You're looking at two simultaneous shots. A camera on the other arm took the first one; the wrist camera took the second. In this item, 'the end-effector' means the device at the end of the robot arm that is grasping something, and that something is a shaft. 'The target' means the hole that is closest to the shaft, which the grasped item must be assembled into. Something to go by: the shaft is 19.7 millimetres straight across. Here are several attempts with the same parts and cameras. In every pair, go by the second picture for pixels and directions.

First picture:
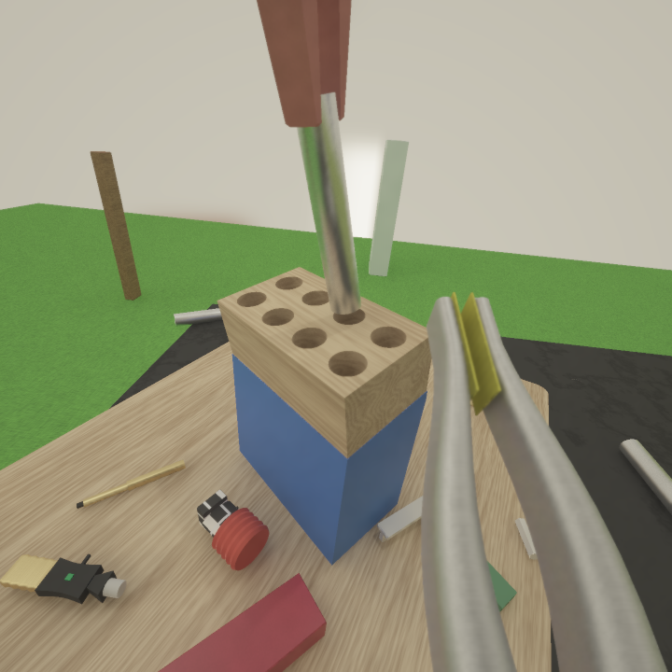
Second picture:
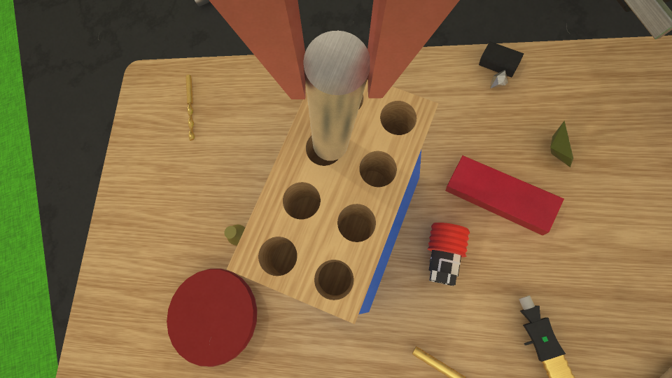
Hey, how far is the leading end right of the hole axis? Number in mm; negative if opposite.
3.8
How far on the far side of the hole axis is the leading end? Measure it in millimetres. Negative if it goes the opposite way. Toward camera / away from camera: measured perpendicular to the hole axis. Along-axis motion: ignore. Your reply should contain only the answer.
-0.7
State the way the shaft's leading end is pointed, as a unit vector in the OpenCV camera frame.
[-0.02, 0.11, 0.99]
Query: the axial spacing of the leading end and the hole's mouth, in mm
9.6 mm

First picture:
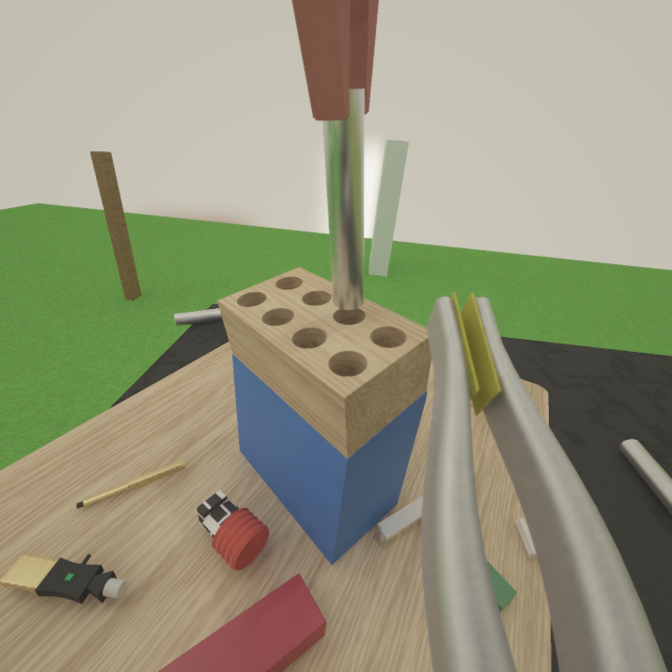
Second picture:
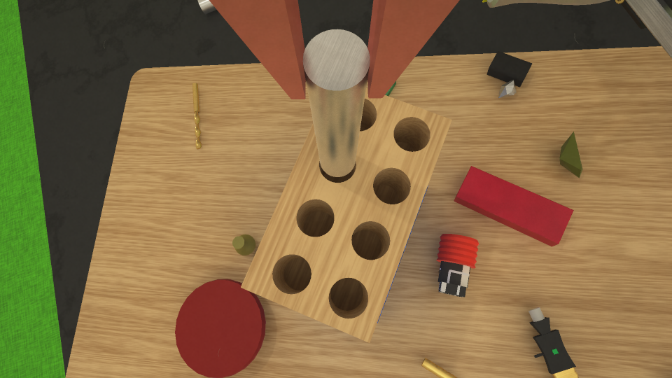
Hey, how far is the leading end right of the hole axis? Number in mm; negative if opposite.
0.0
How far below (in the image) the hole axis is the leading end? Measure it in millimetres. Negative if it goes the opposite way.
0.0
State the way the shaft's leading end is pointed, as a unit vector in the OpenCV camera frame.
[0.02, 0.21, 0.98]
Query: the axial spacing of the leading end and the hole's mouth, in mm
10.6 mm
